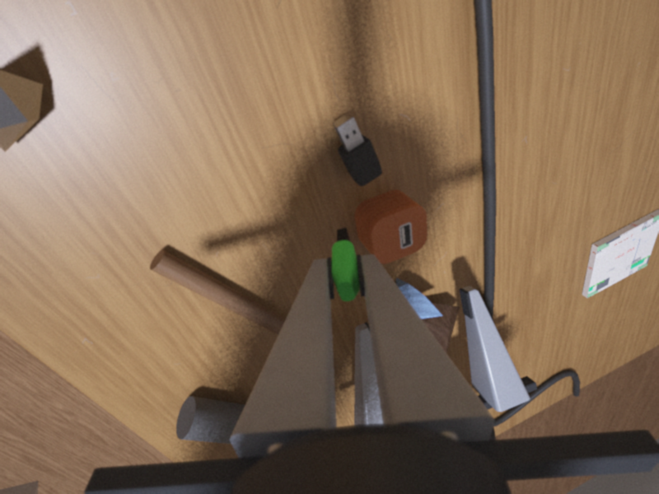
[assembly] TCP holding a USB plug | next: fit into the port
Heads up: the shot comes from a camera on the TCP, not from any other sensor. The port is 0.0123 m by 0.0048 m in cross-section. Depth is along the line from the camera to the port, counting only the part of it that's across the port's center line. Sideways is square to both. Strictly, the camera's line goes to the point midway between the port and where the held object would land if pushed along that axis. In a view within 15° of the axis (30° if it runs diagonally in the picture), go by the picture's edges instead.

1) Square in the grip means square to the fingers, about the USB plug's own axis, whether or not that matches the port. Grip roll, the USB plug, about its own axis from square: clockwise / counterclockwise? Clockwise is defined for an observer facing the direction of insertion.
counterclockwise
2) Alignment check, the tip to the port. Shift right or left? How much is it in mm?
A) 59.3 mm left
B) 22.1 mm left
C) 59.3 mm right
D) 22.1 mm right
D
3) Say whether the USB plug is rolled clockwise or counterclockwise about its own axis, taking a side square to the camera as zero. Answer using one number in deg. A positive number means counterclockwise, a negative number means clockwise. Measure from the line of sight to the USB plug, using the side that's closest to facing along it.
12
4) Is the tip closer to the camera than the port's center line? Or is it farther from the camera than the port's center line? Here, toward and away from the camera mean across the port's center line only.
closer
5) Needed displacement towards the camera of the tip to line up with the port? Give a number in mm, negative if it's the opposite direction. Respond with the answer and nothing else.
-25.0
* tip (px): x=344, y=239
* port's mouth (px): x=405, y=235
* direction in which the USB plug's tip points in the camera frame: [0.02, -0.59, 0.81]
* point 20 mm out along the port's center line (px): x=428, y=257
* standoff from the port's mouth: 1.1 mm
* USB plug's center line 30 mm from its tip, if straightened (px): x=373, y=277
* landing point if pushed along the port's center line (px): x=343, y=237
